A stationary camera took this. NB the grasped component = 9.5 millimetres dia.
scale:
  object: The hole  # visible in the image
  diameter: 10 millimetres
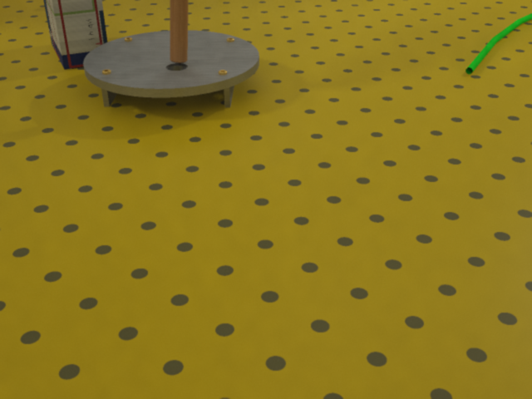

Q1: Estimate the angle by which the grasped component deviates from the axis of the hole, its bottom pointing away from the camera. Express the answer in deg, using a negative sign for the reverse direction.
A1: -4
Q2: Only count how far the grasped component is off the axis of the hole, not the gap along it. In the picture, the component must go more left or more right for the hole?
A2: More left
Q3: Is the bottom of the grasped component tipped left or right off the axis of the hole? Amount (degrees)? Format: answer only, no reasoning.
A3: Left, 5°
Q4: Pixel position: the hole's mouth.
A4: (176, 66)
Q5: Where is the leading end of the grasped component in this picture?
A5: (178, 60)
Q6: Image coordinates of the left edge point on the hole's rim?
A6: (167, 67)
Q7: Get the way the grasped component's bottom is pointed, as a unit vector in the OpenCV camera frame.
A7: [-0.07, 0.89, 0.45]
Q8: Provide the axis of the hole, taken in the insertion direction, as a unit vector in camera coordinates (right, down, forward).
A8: [0.00, 0.85, 0.52]
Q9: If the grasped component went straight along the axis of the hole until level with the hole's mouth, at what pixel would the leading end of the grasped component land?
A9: (178, 63)
